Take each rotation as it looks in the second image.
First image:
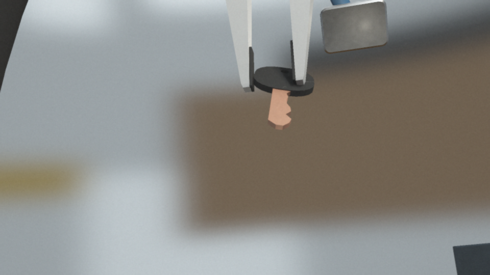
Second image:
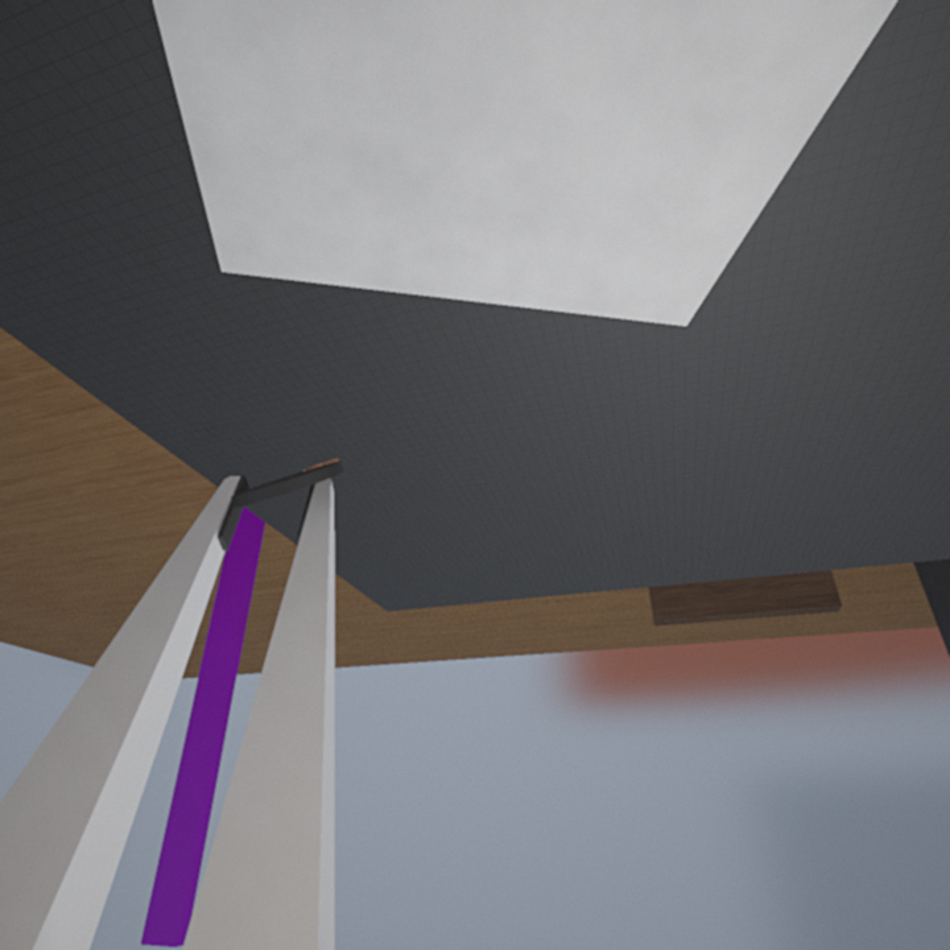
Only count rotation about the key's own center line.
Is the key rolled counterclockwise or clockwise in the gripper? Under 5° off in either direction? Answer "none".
Counterclockwise
